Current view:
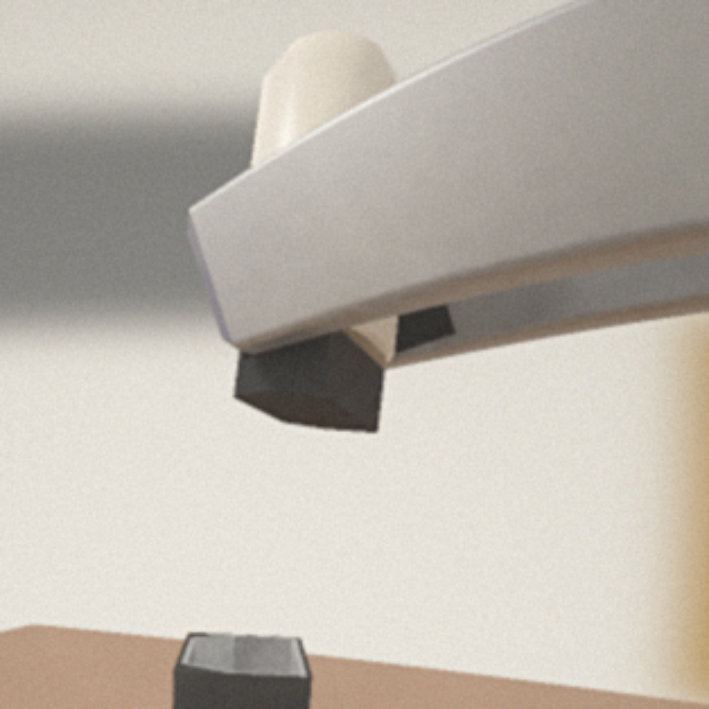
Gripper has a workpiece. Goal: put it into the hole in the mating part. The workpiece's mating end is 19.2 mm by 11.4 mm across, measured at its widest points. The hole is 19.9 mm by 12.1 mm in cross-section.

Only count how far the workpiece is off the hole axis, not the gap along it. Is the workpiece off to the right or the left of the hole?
It's off to the right.
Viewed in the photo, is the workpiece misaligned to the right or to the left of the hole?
Right
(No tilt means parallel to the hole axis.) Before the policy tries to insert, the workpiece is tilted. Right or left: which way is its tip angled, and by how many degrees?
Left, 5 degrees
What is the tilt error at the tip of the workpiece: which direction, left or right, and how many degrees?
Left, 5°
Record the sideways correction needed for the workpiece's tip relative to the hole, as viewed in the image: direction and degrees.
Right, 5°
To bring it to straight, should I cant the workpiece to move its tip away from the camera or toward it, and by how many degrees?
Tip away from the camera, 6°
